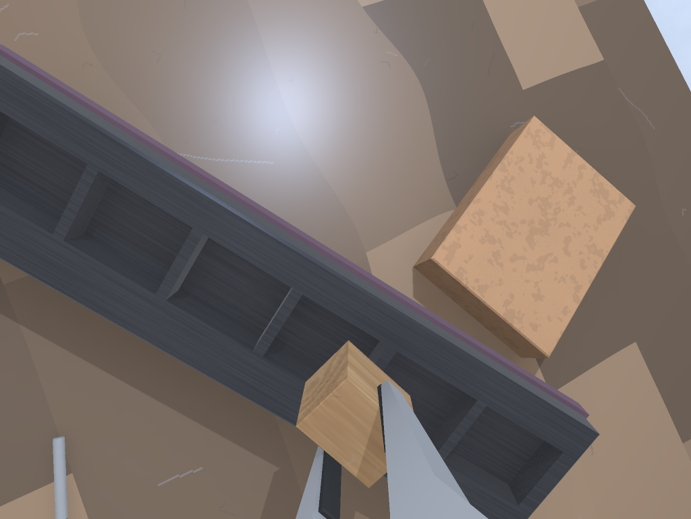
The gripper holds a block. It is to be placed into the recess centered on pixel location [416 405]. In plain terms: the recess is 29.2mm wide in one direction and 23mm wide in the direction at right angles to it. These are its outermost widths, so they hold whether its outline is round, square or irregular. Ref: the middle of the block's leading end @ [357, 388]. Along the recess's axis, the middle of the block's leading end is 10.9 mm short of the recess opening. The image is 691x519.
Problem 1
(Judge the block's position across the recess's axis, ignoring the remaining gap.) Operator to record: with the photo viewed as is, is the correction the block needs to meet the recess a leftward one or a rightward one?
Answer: Rightward

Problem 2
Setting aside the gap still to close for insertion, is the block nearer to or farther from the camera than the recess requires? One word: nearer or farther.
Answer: nearer

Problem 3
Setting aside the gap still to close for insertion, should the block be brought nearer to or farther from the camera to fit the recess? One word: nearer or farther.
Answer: farther

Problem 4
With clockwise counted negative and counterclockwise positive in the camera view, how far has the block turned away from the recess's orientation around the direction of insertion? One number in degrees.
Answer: -11°

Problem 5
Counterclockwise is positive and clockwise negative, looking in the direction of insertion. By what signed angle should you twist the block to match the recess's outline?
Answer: +11°
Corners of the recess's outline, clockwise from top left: [396, 351], [477, 400], [434, 456], [355, 410]
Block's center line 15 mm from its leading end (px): [358, 418]
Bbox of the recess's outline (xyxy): [355, 351, 477, 456]
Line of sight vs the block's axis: 28°
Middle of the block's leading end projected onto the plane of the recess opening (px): [357, 370]
